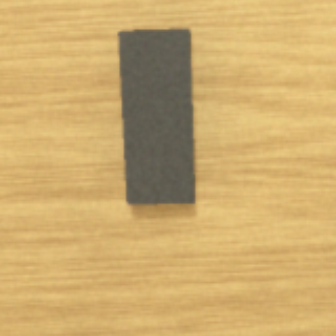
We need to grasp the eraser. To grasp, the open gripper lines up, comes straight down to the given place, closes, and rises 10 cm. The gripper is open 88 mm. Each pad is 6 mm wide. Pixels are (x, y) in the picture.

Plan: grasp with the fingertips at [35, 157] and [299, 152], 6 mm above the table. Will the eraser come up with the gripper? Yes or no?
Yes
